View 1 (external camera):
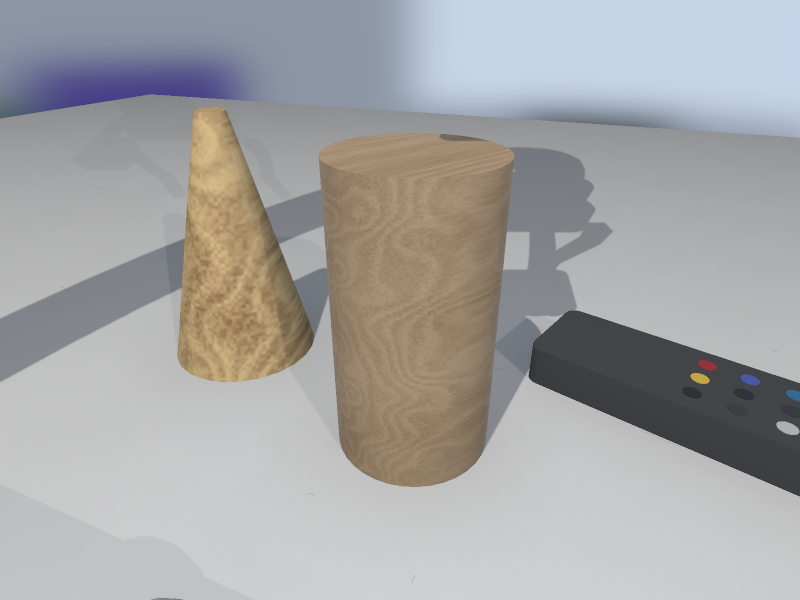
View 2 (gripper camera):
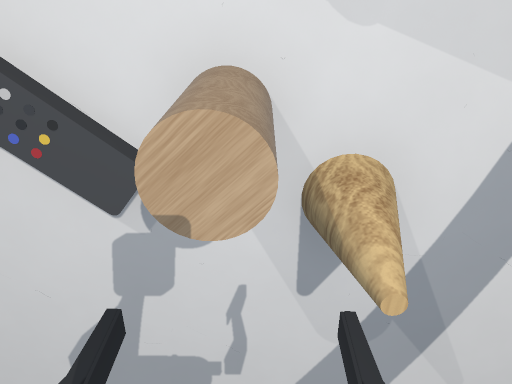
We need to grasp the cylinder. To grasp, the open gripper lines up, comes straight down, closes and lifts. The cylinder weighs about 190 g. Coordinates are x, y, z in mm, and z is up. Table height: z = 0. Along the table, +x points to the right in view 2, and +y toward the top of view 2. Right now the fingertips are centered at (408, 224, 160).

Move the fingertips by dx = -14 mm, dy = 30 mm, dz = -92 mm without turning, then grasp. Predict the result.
It's held firmly, and lifts cleanly.
